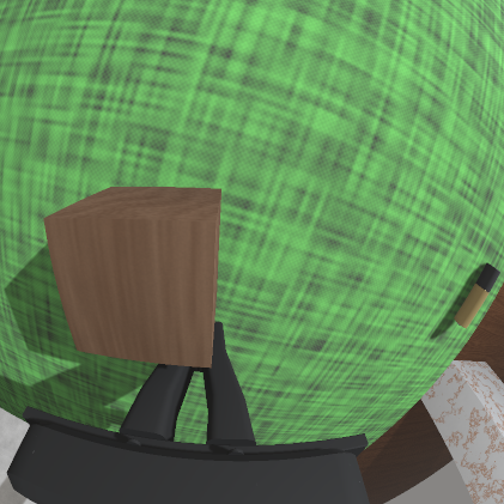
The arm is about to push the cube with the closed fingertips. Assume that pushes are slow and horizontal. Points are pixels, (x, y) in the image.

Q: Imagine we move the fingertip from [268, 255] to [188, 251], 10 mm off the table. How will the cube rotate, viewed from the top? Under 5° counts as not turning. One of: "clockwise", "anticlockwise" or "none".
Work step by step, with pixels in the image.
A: In the image, it goes mostly left.
The center of mass is at [149, 265]. Projected to the push's height, it's at [159, 248].
The push's line passes through the center of mass.
Pushing left, through the center of mass, slides it with almost no turn.
Answer: none
